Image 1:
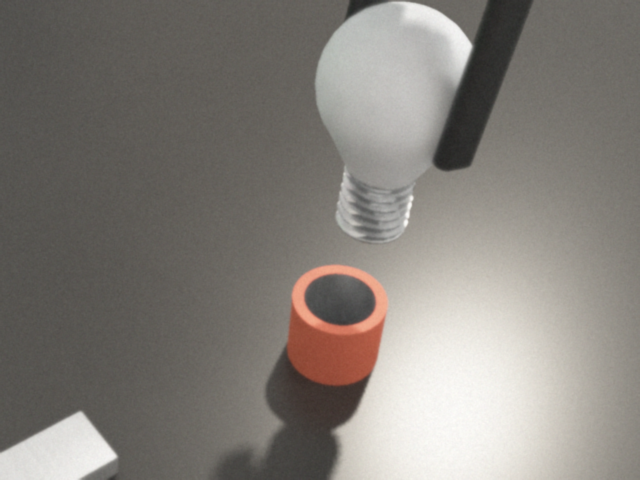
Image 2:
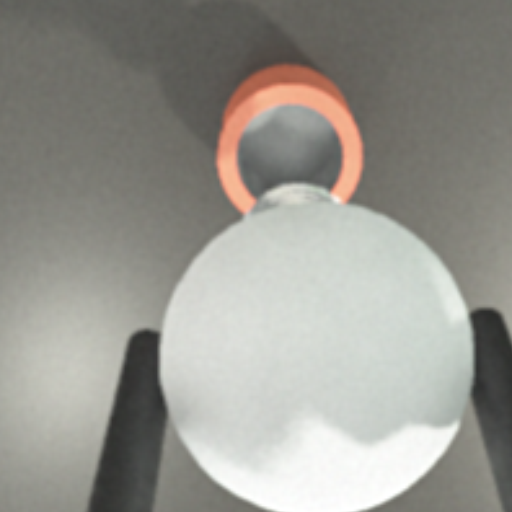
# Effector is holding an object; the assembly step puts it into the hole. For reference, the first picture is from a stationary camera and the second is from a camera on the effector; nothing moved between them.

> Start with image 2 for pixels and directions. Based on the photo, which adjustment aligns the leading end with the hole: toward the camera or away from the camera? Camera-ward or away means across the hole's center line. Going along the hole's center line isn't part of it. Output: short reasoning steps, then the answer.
Image 2: leading end at (295, 236), hole at (289, 159)
Image 1: leading end at (370, 223), hole at (340, 298)
Let g be the gap along the axis, d the offset away from image 2's camera, and s the offset to the right in image 2
s ≈ -0.4 mm
In image 2 it looks 11.0 mm out along the axis: 0.24 g + 0.97 d = 11.0
In image 1 it looks 18.8 mm out along the axis: 0.7 g + 0.45 d + 0.56 s = 18.8
Solving: g = 23.6 mm, d = 5.5 mm
=> Toward

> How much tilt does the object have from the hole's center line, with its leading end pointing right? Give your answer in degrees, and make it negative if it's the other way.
-1

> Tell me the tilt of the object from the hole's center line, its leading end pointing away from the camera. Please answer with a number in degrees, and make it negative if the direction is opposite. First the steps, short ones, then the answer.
Leading end at (295, 236)
50 mm back along its center line: (324, 416)
If it were straight, that would be at (311, 395)
The difference has a component of 23.0 px away from the camera
At about 8.53 px/mm, that's 23.0 / 8.53 = 2.7 mm
Its tail end leans asin(2.7 / 50) = 3° that way, so its leading end points toward the camera
=> -3
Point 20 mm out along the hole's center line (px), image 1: (348, 240)
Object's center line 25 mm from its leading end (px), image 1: (387, 136)
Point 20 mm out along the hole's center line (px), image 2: (293, 193)
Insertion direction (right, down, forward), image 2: [-0.01, -0.49, 0.87]
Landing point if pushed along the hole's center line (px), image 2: (291, 191)
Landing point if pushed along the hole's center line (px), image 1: (358, 292)

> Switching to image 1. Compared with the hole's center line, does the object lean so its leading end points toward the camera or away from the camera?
Toward
